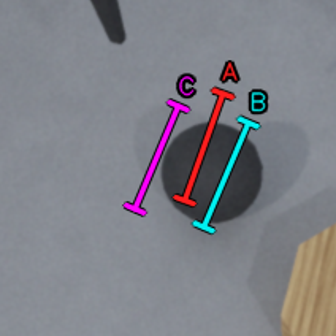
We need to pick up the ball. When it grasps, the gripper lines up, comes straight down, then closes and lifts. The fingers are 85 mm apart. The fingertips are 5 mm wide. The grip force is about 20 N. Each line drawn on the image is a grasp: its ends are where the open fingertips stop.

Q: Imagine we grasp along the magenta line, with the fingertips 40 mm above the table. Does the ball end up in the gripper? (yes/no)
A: no
